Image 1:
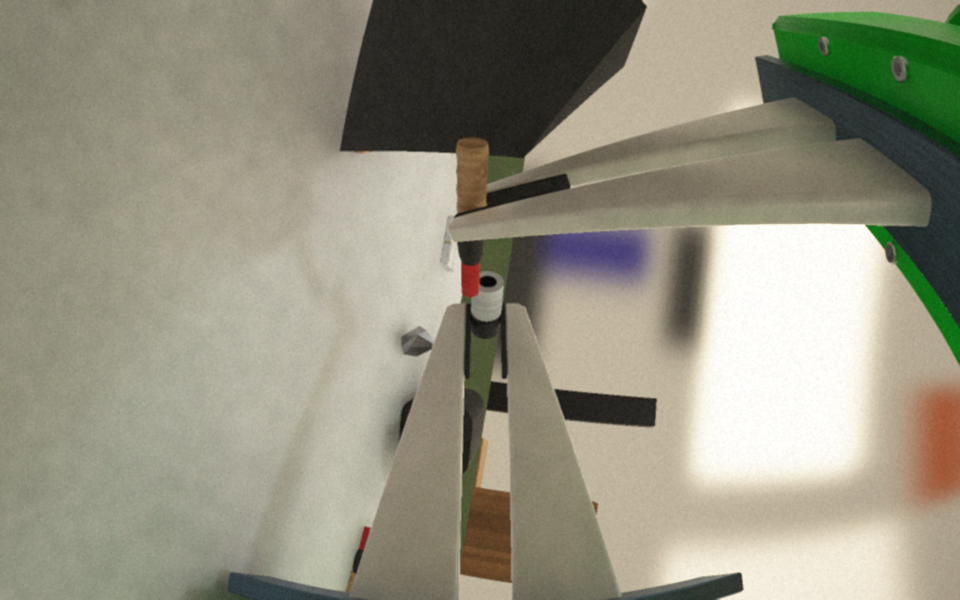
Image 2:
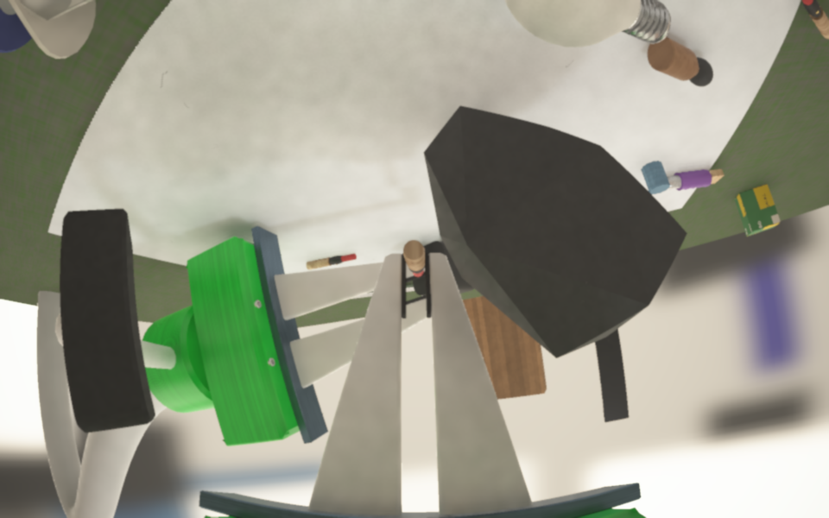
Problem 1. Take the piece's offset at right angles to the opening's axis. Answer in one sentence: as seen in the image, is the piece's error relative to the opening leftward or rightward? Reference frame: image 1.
Its error is leftward.
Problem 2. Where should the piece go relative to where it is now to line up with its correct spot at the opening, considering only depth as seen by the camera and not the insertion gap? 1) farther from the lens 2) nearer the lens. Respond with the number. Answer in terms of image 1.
1
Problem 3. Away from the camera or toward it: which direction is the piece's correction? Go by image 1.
Away from the camera.
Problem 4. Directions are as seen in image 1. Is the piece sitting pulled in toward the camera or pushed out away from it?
Pulled in toward the camera, 8 mm.
